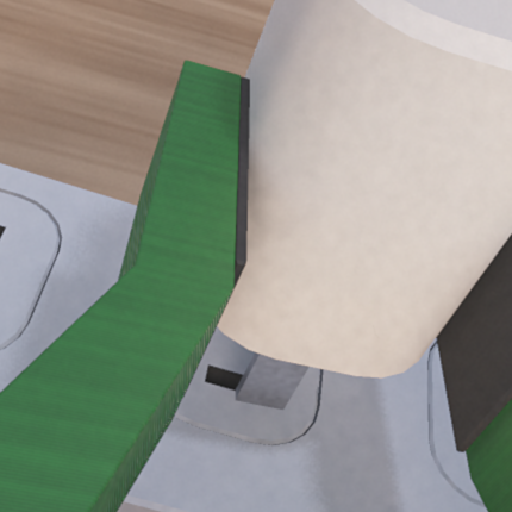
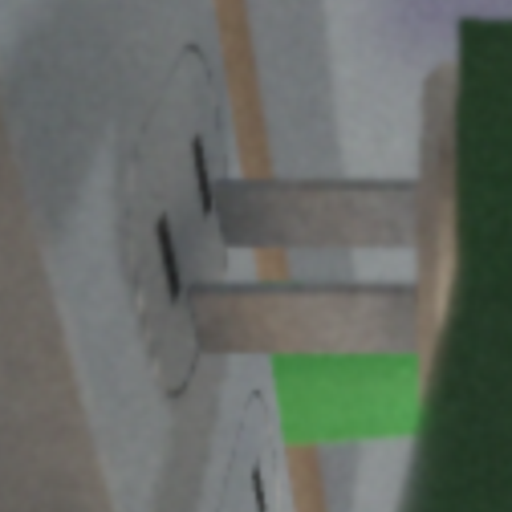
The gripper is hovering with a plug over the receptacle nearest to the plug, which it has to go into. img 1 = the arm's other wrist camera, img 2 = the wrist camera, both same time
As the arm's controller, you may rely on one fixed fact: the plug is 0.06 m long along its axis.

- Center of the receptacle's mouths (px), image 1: (241,343)
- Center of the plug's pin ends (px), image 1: (258,361)
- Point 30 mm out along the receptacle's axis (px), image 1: (315,184)
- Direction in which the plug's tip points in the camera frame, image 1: [-0.33, 0.70, 0.64]
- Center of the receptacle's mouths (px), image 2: (186,215)
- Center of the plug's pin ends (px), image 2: (206,263)
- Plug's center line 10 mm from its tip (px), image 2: (329,263)
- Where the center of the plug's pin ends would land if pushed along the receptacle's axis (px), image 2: (181,263)
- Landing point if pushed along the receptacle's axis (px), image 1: (254,370)
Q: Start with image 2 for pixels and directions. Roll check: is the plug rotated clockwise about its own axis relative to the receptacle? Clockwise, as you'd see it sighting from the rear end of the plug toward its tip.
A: No
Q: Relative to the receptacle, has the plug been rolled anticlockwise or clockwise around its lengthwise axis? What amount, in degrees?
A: Anticlockwise, 7.1°
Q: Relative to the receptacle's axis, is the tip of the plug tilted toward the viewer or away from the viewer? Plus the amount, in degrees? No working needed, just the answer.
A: Toward, 2.3°
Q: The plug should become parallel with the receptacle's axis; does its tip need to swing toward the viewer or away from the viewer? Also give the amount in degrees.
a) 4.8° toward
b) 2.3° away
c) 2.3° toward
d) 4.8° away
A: b
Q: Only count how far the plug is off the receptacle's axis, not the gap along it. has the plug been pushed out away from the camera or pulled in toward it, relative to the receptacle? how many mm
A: pulled in toward the camera, 2 mm
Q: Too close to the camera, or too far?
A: Too close.
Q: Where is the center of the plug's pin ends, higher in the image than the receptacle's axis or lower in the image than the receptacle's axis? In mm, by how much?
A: Lower, 4 mm
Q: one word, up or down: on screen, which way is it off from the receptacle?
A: down
